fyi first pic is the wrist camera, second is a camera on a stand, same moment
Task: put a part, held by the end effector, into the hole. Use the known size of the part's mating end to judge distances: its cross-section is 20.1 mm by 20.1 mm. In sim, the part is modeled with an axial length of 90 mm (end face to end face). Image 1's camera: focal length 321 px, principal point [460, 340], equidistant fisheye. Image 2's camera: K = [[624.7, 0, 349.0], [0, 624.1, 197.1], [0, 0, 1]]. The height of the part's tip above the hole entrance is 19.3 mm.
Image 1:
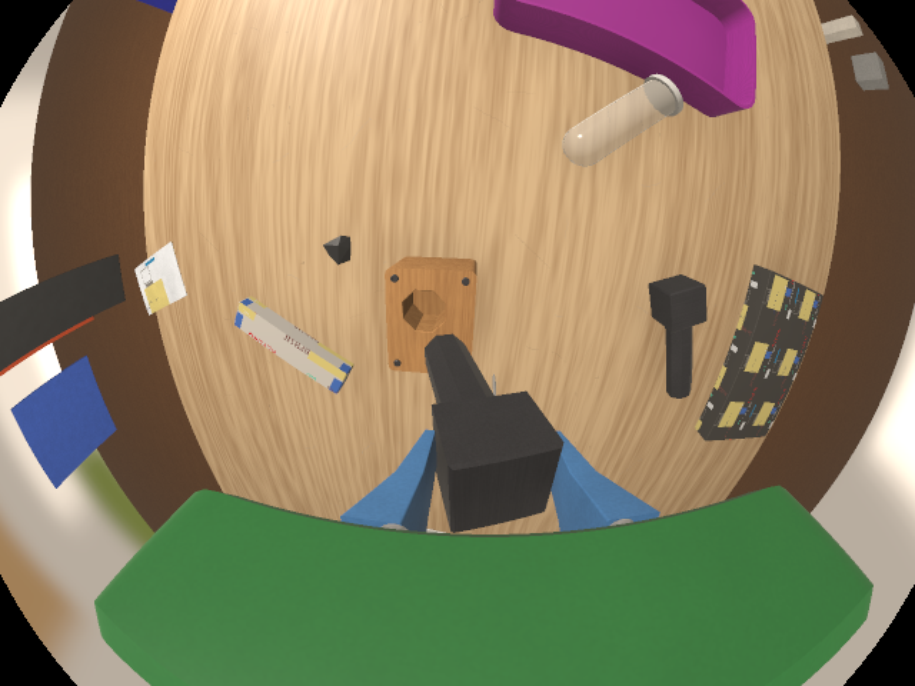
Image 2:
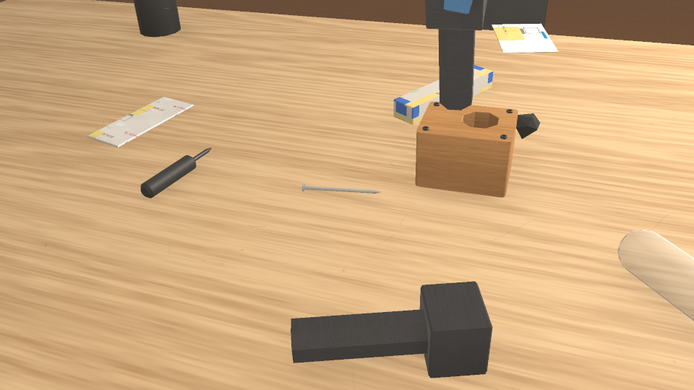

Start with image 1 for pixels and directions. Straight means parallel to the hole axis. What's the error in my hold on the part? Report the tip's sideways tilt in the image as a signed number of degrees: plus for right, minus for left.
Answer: -15.2°
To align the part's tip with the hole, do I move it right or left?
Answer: left
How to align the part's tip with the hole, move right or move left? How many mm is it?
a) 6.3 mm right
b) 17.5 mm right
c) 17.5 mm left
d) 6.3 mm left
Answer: c
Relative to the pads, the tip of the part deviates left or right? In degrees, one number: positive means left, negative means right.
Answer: +15.5
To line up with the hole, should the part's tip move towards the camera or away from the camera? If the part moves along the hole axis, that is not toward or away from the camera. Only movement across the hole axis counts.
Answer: towards
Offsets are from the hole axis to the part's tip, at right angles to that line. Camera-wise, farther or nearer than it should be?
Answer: Farther
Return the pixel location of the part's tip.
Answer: [444, 353]
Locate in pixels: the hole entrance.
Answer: [423, 311]
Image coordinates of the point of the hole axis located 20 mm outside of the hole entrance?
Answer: [417, 324]
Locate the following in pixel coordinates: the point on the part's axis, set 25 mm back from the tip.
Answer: [455, 378]
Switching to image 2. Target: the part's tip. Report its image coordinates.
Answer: [456, 99]
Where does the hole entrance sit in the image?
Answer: [480, 119]
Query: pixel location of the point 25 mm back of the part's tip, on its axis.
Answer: [456, 67]
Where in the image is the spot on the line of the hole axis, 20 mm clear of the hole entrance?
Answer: [482, 91]
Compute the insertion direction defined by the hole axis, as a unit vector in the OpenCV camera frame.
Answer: [0.04, 0.83, 0.55]
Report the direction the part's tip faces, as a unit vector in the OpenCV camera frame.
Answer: [0.12, 0.65, 0.75]
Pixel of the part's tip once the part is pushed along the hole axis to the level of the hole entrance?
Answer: [454, 126]
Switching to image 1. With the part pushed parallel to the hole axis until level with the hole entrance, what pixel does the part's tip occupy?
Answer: [448, 338]
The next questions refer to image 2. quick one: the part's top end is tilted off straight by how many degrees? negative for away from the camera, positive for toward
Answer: +15.8°
